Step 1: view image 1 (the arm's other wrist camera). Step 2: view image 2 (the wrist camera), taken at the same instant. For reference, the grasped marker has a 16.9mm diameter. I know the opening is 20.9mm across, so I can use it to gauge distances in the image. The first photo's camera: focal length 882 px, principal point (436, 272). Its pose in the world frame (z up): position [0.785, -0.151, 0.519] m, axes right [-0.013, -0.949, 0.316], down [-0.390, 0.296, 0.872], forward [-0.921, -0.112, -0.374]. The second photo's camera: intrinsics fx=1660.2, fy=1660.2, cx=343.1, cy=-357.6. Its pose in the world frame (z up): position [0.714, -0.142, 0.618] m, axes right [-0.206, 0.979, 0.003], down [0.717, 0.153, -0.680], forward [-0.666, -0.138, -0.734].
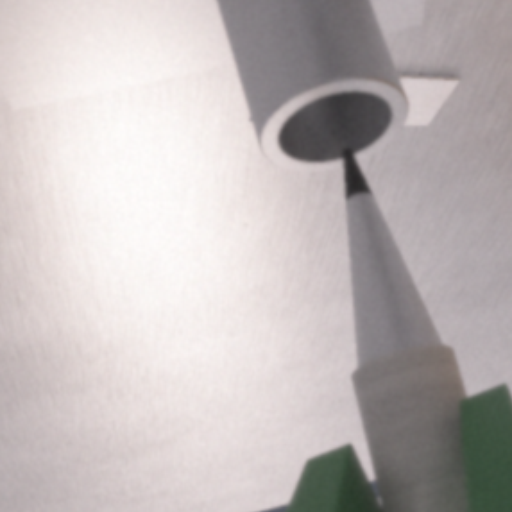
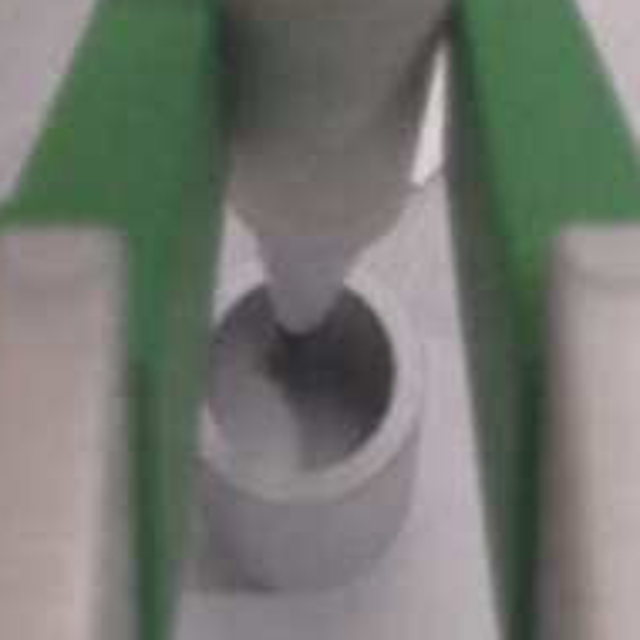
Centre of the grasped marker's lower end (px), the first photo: (347, 150)
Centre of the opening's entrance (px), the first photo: (335, 128)
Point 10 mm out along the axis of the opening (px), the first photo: (351, 176)
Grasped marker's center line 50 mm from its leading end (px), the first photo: (419, 427)
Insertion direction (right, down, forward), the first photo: [-0.32, -0.87, 0.37]
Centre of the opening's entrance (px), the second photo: (300, 369)
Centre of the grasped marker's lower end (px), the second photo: (295, 346)
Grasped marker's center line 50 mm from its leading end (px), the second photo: (324, 109)
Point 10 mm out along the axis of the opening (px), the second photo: (298, 335)
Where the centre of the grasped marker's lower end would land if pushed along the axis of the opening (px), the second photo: (295, 361)
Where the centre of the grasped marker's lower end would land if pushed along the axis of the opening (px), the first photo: (340, 130)
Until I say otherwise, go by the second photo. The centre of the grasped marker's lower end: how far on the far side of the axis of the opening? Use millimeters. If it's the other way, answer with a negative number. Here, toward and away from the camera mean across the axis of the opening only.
+1
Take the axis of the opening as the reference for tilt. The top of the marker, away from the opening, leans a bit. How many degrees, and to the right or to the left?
4° to the right
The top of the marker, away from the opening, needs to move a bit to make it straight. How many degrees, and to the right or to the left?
4° to the left
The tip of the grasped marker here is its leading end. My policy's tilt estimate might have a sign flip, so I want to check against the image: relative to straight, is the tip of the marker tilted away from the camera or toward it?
The tip is tilted toward the camera.
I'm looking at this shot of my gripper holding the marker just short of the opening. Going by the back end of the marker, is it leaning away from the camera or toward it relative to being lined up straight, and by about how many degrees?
Away from the camera, 2°
